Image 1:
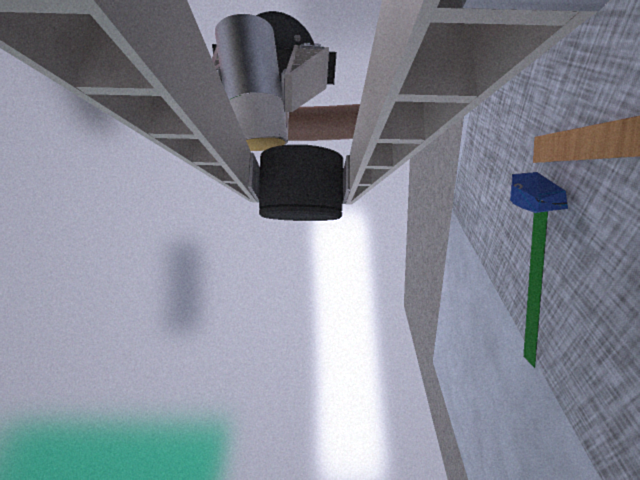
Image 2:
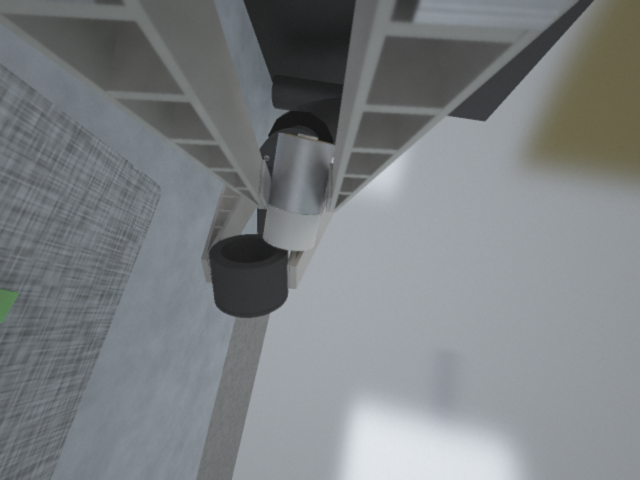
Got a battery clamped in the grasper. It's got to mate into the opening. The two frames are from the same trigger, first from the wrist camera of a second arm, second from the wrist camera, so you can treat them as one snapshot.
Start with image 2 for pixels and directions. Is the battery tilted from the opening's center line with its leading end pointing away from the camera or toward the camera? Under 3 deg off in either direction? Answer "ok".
toward
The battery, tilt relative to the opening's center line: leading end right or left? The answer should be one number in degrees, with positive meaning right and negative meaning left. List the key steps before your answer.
Leading end at (288, 240)
50 mm back along its center line: (307, 138)
If it were straight, that would be at (289, 136)
The difference has a component of 18.7 px right
At about 2.26 px/mm, that's 18.7 / 2.26 = 8.3 mm
Its tail end leans asin(8.3 / 50) = 10° that way, so its leading end points left
Answer: -10
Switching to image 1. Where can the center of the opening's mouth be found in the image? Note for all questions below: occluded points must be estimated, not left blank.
(302, 158)
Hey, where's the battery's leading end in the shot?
(260, 145)
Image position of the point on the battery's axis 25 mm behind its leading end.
(252, 89)
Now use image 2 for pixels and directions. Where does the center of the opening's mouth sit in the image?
(249, 249)
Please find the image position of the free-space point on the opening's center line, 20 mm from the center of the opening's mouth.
(247, 211)
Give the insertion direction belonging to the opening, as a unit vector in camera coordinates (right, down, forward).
[-0.05, 0.91, 0.42]
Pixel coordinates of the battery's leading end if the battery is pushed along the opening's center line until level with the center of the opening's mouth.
(288, 249)
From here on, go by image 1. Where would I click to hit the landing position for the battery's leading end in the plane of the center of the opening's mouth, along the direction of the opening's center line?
(260, 155)
